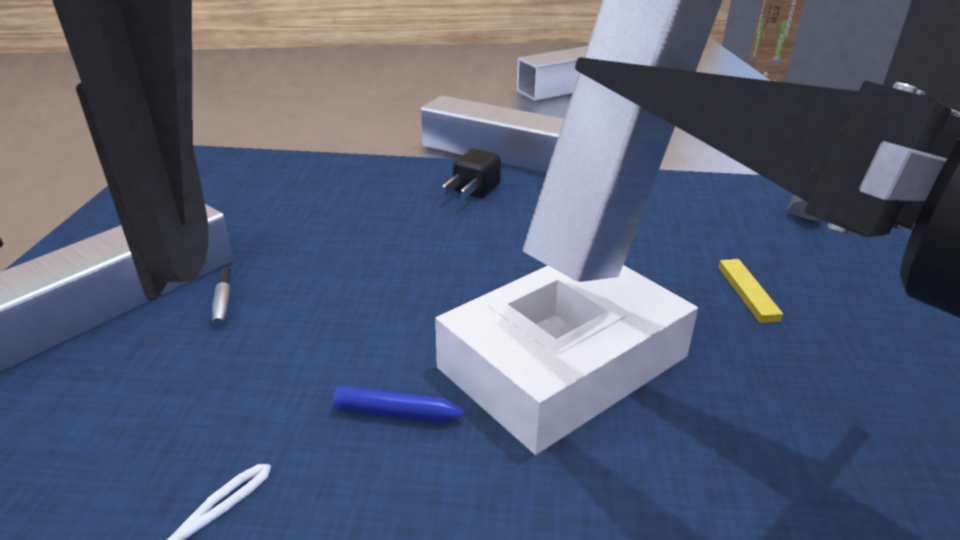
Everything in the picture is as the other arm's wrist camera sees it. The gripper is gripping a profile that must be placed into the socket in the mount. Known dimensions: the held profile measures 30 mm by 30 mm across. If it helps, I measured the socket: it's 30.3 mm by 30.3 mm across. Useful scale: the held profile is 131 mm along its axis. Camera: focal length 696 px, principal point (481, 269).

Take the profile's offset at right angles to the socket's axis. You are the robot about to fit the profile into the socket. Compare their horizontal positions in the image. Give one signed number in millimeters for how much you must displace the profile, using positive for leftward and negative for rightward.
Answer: +3.9 mm

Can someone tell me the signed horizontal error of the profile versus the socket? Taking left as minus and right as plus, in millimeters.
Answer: +3.9 mm

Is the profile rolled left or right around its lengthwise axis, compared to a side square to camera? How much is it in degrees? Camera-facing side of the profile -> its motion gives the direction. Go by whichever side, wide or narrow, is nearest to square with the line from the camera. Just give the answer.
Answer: left, 32.3°

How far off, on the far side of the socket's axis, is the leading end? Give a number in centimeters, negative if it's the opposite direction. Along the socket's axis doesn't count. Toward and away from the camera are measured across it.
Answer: -0.37

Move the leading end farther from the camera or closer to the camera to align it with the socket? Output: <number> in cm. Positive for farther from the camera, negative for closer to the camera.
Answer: 0.37

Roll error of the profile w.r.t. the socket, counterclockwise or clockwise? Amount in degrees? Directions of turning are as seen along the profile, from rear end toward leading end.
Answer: counterclockwise, 3.9°

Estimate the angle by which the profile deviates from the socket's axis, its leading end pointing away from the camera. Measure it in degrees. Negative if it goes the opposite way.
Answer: -15.3

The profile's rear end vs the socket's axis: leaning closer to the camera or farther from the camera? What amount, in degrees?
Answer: farther, 15.3°
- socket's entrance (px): (557, 307)
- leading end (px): (570, 263)
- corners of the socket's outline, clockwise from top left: (506, 303), (557, 279), (608, 311), (556, 339)
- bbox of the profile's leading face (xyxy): [520, 246, 621, 282]
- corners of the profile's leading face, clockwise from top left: (520, 249), (565, 246), (621, 277), (577, 282)
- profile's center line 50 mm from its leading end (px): (612, 142)
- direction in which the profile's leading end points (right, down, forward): [-0.27, 0.90, 0.33]
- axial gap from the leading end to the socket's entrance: 2.50 cm
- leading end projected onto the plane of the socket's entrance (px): (566, 313)
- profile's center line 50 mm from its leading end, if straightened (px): (582, 146)
